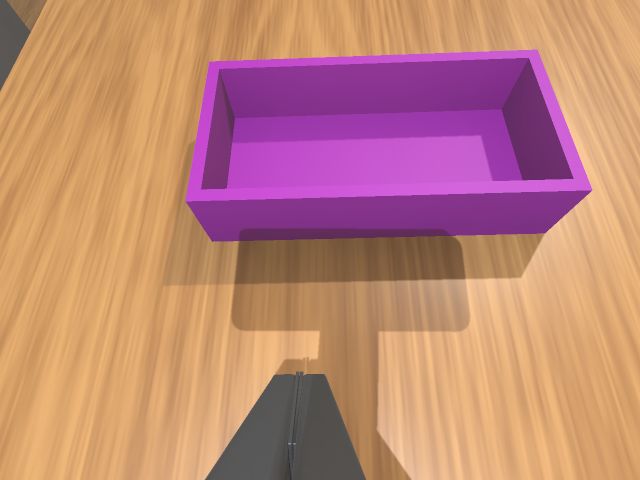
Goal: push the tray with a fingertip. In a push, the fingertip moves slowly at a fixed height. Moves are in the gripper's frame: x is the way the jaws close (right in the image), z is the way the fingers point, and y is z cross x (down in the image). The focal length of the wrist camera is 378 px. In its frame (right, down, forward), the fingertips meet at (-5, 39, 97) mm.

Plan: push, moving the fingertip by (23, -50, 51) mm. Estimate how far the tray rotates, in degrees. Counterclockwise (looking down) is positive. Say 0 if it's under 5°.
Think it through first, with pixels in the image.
The push goes from (300, 390) to (372, 163).
In the image, it goes mostly up.
The center of mass is at (373, 152). Projected to the push's height, it's at (374, 144).
The push's line passes through the center of mass.
Pushing up, through the center of mass, slides it with almost no turn.
Answer: 0

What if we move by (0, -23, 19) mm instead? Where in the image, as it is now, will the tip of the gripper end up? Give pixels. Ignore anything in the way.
(301, 277)

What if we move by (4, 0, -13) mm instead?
(315, 430)

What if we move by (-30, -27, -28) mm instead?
(101, 381)

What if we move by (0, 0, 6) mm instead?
(302, 373)

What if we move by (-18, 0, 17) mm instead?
(245, 351)

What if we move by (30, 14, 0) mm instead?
(413, 432)
